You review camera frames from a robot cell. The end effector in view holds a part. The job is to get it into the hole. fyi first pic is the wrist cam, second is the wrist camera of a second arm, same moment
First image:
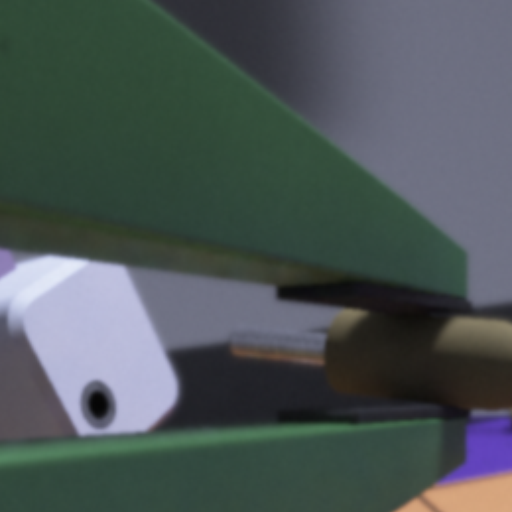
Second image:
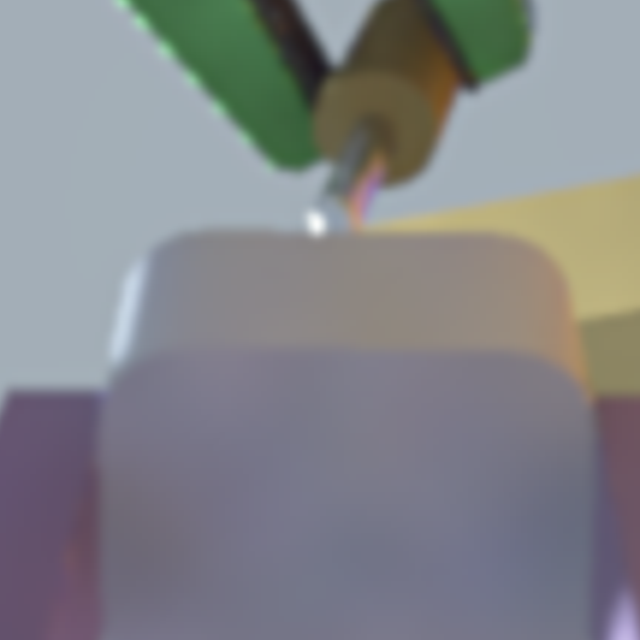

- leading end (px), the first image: (234, 339)
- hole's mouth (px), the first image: (98, 404)
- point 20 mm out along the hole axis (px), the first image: (199, 391)
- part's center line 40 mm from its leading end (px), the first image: (504, 367)
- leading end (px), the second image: (335, 221)
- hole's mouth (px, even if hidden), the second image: (420, 328)
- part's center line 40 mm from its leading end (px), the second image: (418, 36)
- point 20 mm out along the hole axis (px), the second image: (415, 228)
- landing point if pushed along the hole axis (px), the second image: (332, 358)
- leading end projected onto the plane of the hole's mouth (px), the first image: (89, 363)

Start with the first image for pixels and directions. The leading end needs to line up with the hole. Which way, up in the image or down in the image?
down

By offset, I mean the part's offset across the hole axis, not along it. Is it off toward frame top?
Yes

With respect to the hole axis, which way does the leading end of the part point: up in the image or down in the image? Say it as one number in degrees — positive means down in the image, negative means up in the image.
-11.8

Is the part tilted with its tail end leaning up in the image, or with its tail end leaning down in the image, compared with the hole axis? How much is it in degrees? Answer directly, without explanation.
down, 11.8°

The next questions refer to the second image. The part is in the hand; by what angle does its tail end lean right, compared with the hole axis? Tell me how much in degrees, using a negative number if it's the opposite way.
10.6

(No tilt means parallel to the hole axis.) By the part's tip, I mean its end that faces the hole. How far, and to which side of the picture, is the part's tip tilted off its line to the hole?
10.6° to the left
